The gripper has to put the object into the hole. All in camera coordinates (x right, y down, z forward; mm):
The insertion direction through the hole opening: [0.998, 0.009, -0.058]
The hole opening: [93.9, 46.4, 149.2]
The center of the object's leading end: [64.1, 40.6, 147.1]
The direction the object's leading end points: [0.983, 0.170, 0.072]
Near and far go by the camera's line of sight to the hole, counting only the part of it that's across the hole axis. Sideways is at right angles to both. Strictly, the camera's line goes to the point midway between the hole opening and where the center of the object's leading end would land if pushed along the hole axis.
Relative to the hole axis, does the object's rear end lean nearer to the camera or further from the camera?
nearer
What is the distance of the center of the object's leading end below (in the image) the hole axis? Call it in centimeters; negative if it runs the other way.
-0.43
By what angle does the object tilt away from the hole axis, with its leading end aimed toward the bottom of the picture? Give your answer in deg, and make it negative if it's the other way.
7
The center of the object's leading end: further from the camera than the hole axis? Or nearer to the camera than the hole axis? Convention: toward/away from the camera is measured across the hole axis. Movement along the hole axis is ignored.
nearer
